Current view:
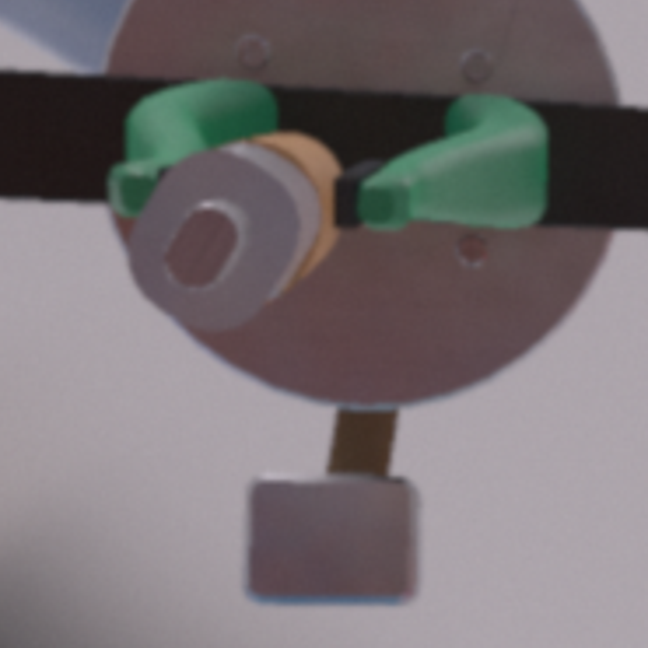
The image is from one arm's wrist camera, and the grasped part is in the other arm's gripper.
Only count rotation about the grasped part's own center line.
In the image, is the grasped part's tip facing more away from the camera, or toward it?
Toward
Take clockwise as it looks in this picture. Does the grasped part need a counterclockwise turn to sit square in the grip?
Yes
